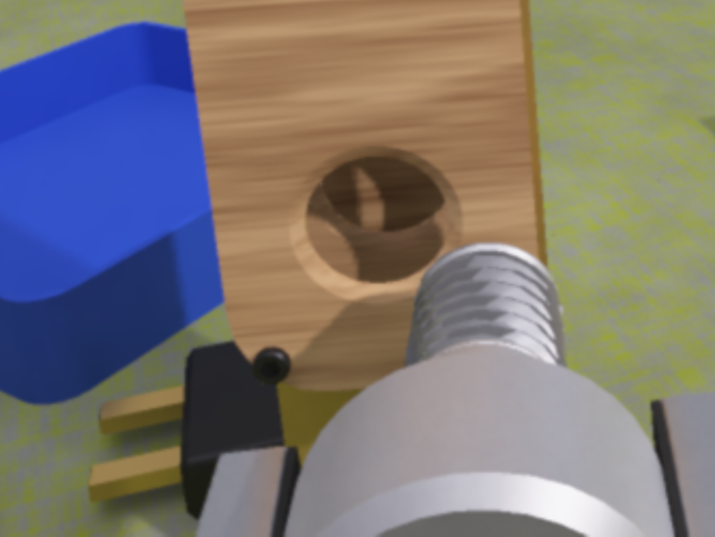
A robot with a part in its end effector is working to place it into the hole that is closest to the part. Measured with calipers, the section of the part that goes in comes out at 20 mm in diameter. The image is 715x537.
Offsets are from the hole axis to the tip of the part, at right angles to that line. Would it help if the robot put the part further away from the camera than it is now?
No
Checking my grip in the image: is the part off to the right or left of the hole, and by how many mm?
Right, 16 mm
